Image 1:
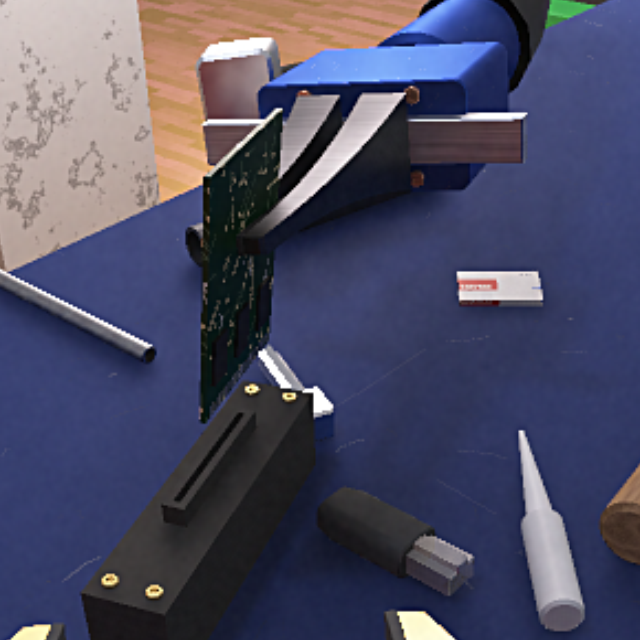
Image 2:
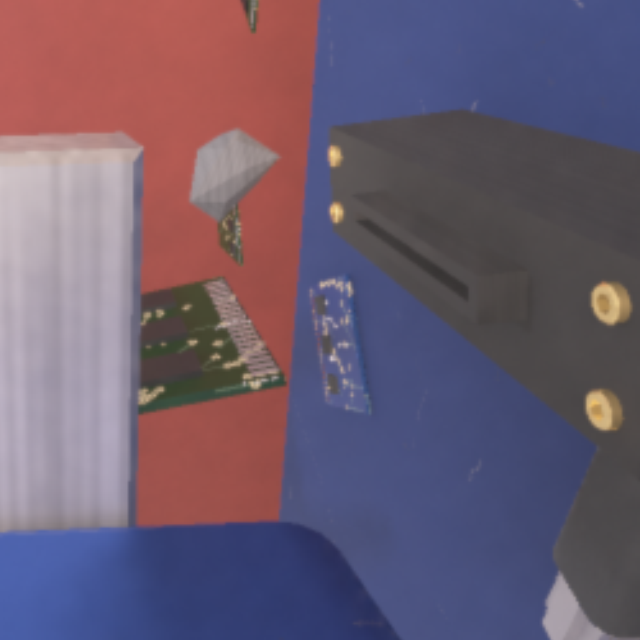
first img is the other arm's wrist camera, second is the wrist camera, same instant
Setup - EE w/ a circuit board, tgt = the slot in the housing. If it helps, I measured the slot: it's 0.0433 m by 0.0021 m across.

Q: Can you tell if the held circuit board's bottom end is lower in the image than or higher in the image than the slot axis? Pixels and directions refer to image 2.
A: lower
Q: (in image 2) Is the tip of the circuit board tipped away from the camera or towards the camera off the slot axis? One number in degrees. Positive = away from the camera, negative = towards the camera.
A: -2
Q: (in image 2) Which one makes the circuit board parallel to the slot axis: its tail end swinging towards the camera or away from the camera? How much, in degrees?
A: 2° towards
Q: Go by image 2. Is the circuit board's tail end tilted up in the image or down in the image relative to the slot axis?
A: down
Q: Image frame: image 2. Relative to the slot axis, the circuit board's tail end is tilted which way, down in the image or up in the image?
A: down
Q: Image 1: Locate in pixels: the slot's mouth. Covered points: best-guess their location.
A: [210, 455]
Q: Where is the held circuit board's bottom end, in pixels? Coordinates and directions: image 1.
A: [236, 379]
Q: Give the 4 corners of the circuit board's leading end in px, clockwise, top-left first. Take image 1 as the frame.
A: [263, 339], [269, 340], [205, 424], [200, 422]
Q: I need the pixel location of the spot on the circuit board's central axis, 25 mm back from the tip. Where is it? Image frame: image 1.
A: [239, 298]
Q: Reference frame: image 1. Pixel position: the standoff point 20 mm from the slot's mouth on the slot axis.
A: [204, 395]
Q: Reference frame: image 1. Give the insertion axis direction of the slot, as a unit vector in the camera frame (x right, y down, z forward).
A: [0.05, 0.80, 0.60]
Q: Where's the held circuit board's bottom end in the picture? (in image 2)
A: [250, 322]
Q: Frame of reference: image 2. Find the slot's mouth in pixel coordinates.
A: [402, 248]
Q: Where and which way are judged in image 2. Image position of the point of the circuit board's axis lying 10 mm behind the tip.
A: [186, 335]
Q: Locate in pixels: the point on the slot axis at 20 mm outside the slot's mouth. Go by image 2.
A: [270, 263]
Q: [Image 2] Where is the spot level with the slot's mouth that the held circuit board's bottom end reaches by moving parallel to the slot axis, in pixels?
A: [412, 304]
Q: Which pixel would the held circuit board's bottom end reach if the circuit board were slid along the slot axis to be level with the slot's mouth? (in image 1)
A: [242, 453]
